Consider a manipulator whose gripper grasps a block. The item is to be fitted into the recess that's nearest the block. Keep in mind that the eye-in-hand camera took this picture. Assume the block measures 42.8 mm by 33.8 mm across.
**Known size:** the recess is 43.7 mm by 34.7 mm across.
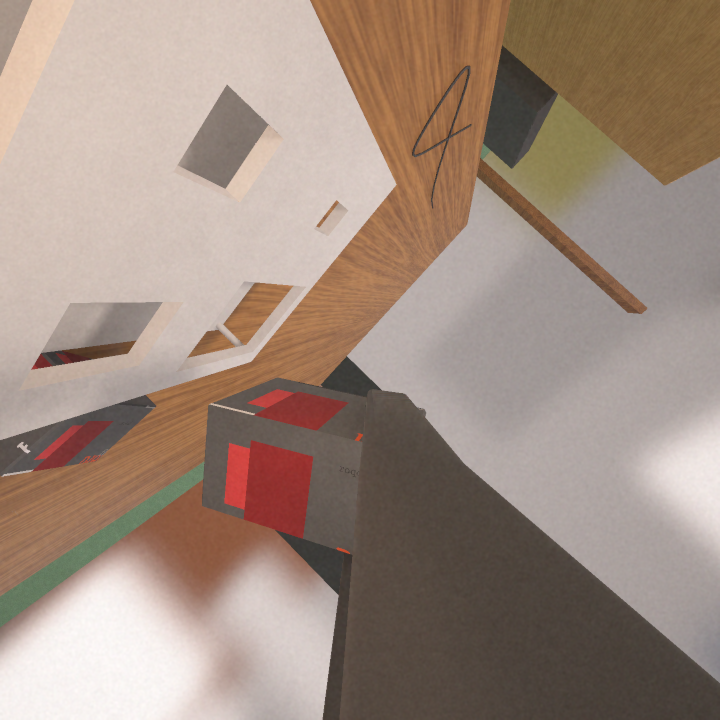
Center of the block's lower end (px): (242, 432)
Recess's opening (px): (111, 340)
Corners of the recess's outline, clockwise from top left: (70, 302), (183, 301), (139, 365), (18, 390)
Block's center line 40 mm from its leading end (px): (346, 459)
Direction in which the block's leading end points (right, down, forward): [-0.95, -0.18, 0.24]
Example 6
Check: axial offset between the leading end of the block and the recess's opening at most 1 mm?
No
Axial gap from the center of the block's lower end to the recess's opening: 51.8 mm
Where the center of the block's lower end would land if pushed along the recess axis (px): (145, 334)
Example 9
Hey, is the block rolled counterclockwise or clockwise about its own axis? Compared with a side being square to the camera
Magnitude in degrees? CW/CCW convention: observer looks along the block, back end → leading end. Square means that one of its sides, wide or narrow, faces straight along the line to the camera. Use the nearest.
Counterclockwise, 26.6°
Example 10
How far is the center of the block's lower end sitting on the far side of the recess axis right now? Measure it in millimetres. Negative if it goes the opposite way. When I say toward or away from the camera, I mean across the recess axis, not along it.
+9.8
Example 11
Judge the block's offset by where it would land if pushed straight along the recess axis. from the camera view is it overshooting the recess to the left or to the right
to the right
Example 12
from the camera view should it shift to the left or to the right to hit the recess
to the left
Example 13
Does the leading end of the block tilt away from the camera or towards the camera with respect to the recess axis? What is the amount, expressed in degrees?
Away, 24.3°
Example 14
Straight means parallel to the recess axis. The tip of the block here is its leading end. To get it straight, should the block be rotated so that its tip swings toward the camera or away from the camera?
Toward the camera
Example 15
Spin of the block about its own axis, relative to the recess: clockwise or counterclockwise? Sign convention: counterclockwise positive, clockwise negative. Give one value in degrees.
0.0
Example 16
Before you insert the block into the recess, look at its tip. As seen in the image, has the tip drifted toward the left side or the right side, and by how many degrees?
The left side, 25.1 degrees
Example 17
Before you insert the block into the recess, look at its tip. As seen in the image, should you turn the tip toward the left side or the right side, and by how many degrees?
The right side, 25.1 degrees
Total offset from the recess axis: 13.5 mm
